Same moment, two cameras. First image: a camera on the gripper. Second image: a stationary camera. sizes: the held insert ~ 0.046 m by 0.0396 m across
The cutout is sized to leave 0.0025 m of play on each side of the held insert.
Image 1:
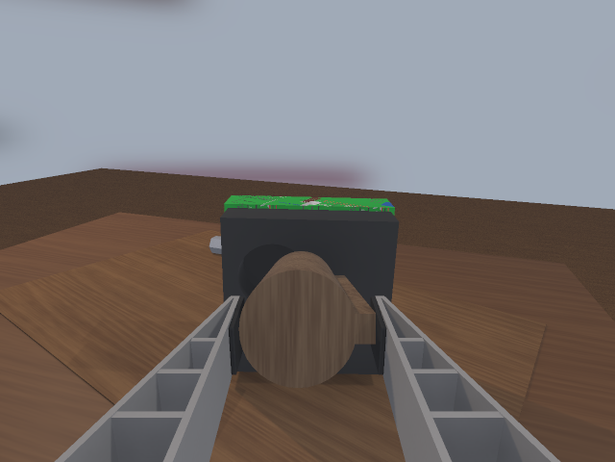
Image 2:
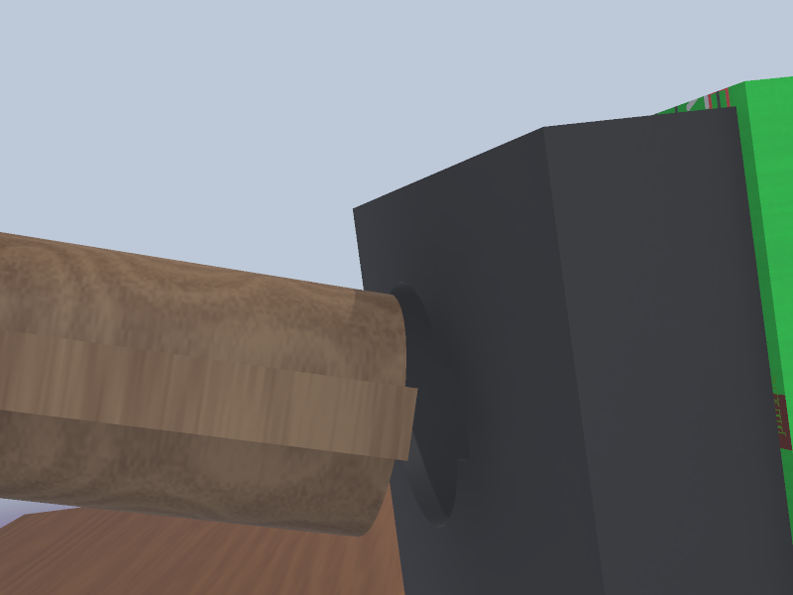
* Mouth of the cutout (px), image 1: (273, 277)
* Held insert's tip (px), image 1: (301, 284)
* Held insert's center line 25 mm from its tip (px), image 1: (300, 290)
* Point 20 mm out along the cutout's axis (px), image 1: (270, 291)
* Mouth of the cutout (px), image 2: (417, 403)
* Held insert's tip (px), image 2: (371, 413)
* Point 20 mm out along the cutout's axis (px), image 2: (309, 421)
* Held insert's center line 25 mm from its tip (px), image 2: (219, 393)
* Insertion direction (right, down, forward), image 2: [0.96, -0.13, 0.24]
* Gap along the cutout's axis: 12 mm
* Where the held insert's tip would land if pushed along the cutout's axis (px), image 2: (444, 401)
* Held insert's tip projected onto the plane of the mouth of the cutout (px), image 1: (301, 275)
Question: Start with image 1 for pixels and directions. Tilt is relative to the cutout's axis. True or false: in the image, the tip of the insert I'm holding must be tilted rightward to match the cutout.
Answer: False
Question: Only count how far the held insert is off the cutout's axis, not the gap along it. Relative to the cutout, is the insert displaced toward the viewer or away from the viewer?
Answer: Toward the viewer
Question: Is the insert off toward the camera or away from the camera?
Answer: toward the camera
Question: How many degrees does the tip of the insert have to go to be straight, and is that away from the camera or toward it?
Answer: 16.5°, toward the camera
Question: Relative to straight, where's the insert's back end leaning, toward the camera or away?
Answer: It's leaning toward the camera.
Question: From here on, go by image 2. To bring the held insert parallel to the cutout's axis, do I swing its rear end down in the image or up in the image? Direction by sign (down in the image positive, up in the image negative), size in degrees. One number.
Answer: 16.4
